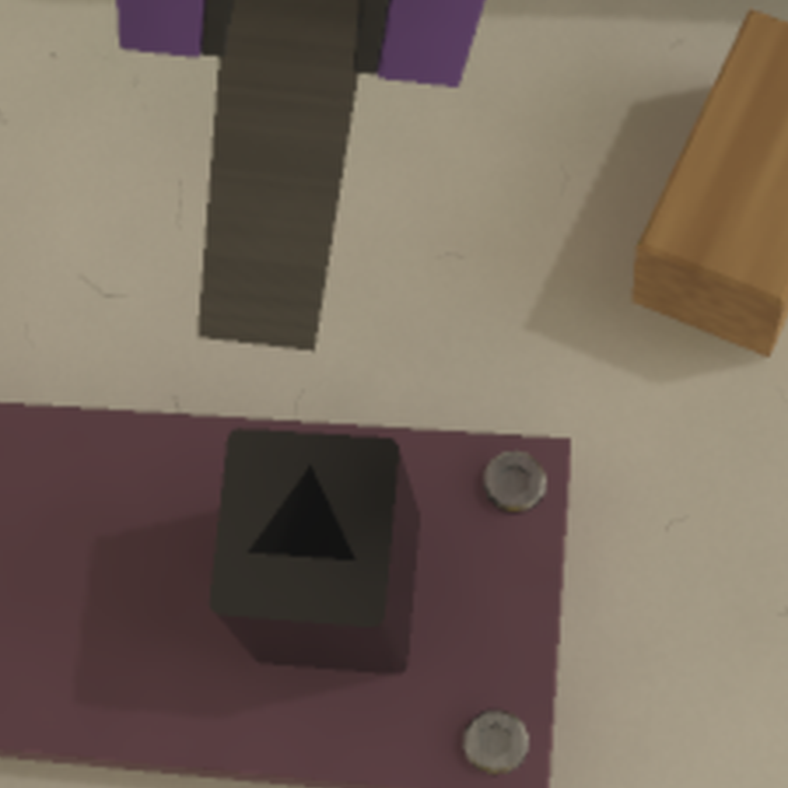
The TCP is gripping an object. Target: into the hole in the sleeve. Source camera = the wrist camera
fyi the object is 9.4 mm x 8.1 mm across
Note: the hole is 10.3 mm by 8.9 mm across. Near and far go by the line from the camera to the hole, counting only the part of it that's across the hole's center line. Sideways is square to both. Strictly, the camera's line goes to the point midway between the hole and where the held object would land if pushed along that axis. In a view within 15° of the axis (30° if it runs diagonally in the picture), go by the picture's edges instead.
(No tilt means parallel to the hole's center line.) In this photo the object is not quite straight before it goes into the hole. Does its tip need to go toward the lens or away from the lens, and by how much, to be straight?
Away from the lens, 11°
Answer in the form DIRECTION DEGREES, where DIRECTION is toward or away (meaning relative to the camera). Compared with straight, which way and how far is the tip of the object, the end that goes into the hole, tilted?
toward 11
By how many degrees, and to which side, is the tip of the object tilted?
18° to the left
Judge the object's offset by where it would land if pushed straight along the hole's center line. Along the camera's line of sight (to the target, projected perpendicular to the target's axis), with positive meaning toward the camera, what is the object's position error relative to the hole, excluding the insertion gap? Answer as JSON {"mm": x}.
{"mm": -7.8}
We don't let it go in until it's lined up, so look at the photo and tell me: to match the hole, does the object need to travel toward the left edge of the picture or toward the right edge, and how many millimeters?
Toward the left edge, 4.3 mm
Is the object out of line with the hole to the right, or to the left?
right
